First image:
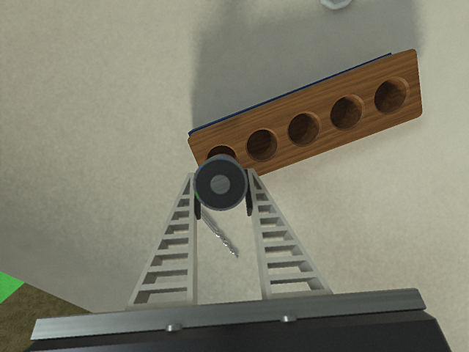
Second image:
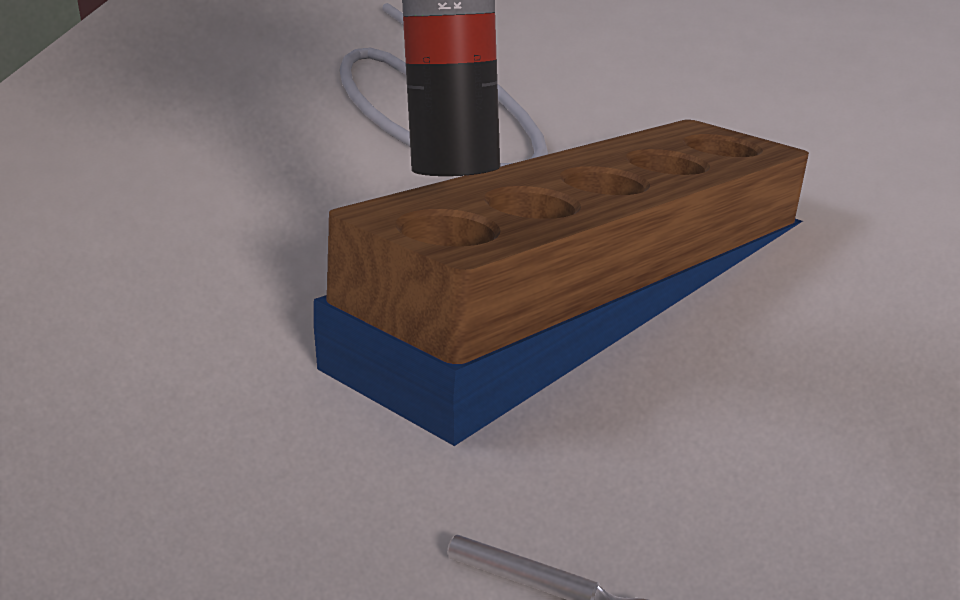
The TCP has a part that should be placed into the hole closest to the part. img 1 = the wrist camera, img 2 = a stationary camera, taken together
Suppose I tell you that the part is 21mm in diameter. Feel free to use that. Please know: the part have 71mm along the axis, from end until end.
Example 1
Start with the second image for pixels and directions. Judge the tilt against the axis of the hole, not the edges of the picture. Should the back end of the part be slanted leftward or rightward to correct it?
It should be slanted rightward.
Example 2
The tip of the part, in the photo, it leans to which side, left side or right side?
right
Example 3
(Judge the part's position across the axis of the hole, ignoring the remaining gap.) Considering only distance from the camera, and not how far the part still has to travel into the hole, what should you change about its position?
Move it farther from the camera
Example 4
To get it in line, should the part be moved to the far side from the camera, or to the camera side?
To the far side from the camera, 1.4 mm.
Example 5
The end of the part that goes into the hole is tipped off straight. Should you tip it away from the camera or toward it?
away
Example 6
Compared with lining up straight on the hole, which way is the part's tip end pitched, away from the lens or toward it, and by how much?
Toward the lens, 8.7°
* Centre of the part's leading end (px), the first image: (222, 168)
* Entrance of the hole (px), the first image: (221, 160)
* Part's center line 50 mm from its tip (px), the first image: (221, 177)
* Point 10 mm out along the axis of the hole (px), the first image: (222, 164)
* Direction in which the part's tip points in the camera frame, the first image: [0.00, -0.12, 0.99]
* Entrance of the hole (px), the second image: (447, 226)
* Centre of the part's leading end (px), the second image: (455, 169)
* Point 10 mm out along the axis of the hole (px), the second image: (450, 187)
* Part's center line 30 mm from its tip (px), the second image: (450, 39)
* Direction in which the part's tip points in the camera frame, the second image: [0.04, 0.96, 0.27]
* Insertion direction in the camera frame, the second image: [-0.08, 0.91, 0.41]
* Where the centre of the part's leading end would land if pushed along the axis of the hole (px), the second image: (451, 229)
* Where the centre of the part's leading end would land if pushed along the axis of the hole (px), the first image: (222, 163)
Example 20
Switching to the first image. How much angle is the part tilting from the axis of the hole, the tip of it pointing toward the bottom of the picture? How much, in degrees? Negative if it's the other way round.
10.8
